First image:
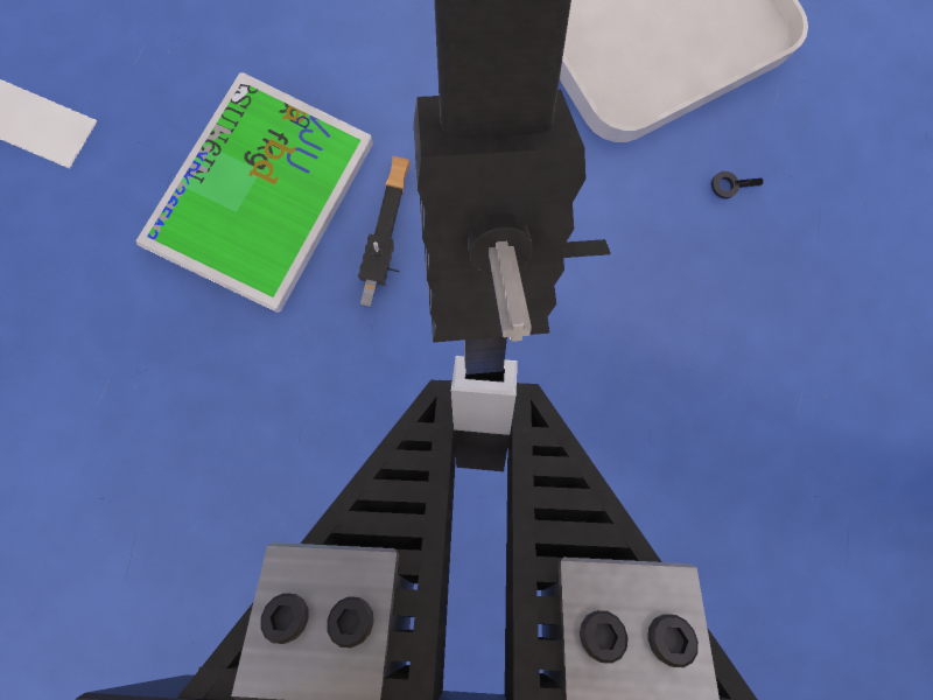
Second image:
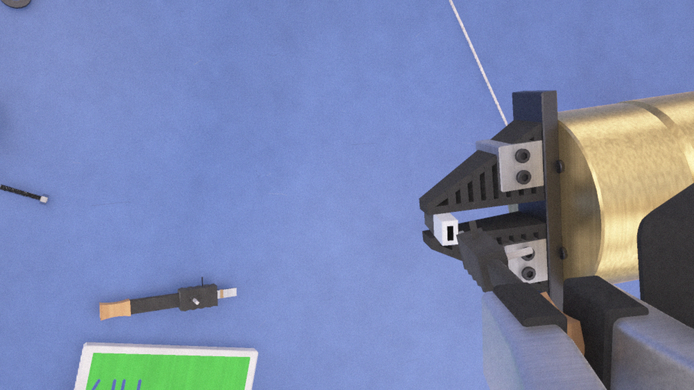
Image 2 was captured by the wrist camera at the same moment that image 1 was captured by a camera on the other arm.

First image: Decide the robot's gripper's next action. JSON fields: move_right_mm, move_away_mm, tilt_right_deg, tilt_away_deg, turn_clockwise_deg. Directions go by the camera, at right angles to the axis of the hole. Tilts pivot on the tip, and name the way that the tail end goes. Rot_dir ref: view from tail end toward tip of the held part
{"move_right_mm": 0.2, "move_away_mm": 2.5, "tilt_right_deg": 0, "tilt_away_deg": 0, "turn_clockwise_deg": 11}

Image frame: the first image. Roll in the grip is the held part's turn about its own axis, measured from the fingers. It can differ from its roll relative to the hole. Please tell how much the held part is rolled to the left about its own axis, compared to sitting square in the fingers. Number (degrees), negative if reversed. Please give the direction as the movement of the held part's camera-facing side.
-11

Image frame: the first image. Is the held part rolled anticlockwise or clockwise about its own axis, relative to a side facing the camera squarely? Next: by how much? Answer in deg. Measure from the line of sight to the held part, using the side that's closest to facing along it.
9° anticlockwise
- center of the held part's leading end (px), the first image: (483, 367)
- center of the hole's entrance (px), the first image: (485, 373)
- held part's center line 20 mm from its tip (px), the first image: (489, 254)
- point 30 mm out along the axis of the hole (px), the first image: (492, 199)
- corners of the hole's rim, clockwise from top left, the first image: (466, 365), (505, 368), (504, 382), (464, 379)
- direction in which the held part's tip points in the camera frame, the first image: [0.00, 0.57, 0.82]
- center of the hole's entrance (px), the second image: (450, 233)
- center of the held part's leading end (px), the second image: (461, 237)
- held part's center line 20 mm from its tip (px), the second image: (480, 256)
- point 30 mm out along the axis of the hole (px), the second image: (477, 262)
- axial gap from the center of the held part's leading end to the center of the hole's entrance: 5.6 mm
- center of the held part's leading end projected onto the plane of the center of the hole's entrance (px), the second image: (457, 232)
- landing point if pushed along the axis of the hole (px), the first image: (482, 389)
